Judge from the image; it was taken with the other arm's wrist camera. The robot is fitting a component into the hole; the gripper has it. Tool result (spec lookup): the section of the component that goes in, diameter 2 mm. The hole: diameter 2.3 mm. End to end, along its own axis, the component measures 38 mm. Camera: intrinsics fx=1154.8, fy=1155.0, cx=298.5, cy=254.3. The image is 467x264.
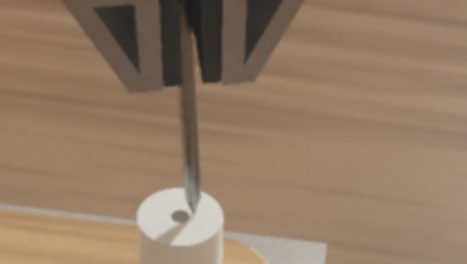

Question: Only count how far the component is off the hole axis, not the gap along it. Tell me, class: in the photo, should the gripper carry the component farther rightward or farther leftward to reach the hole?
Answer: It should carry it farther leftward.
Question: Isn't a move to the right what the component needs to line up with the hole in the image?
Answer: No
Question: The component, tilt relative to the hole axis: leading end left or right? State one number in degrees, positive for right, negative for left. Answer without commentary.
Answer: 2.5
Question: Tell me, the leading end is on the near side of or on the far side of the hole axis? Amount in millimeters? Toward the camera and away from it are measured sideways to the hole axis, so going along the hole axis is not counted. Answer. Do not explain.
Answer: 0 mm
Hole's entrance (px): (180, 216)
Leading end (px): (193, 214)
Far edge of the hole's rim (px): (180, 209)
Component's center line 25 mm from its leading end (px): (184, 46)
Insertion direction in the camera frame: [-0.07, 0.71, 0.70]
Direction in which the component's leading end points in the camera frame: [-0.02, 0.70, 0.72]
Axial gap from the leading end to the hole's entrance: 0 mm
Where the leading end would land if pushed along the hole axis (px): (193, 215)
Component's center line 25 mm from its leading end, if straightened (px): (194, 43)
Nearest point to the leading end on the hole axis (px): (180, 215)
